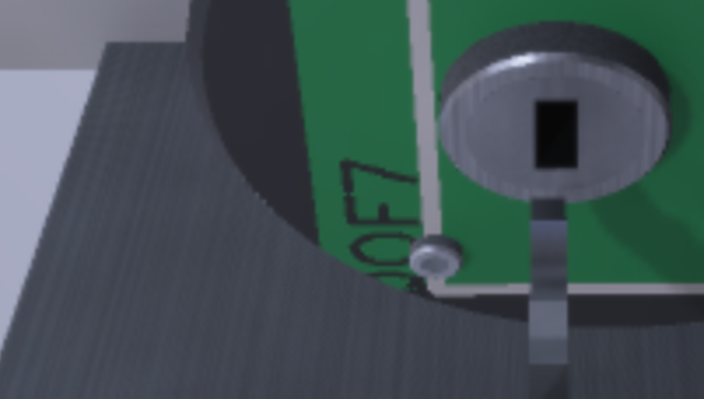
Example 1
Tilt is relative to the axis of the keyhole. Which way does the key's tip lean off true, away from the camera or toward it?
Away

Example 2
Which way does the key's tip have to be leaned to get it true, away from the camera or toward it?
Toward

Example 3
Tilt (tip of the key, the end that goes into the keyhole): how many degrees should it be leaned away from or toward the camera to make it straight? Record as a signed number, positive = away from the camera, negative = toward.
-4°

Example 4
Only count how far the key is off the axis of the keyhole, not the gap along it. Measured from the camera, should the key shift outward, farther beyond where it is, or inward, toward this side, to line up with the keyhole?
Inward

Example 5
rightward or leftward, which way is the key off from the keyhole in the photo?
leftward

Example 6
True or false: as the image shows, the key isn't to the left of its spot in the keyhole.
False

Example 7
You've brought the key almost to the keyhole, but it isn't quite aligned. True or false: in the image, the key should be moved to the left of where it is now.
False
